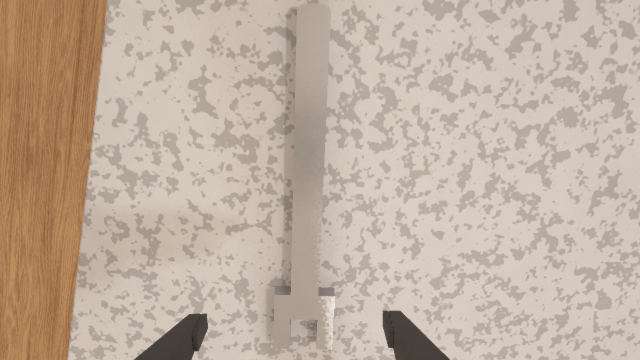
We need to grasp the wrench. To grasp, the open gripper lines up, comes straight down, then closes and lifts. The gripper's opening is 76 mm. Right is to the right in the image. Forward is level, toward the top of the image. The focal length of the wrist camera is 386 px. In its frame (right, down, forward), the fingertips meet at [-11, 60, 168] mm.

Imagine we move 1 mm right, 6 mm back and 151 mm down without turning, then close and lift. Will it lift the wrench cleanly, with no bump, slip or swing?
Yes

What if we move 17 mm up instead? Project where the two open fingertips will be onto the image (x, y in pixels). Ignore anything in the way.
[196, 347] and [389, 343]

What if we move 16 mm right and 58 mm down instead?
[263, 257] and [393, 255]

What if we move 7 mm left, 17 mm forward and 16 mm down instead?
[198, 267] and [363, 265]

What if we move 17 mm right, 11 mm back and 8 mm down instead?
[251, 329] and [414, 326]

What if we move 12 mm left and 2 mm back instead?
[180, 324] and [354, 321]

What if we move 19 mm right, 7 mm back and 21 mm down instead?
[259, 304] and [413, 302]

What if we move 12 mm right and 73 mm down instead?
[258, 245] and [381, 243]
